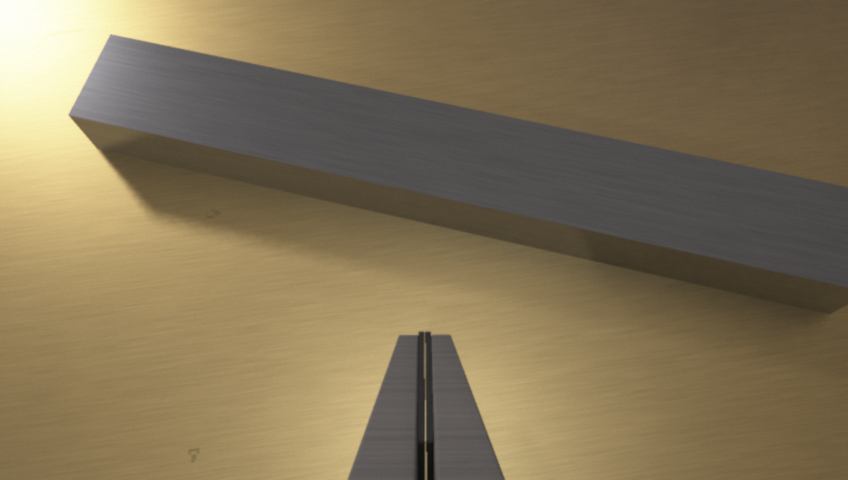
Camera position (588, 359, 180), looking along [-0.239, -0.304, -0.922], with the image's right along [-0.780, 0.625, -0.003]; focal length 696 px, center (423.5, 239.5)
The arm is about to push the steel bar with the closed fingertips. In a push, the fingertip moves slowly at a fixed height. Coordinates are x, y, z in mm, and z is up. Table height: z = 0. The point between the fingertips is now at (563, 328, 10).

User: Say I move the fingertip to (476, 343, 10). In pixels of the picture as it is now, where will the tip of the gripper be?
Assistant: (712, 204)

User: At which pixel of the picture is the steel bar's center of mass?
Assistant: (457, 169)

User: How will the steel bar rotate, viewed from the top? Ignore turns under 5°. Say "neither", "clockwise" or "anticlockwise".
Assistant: anticlockwise
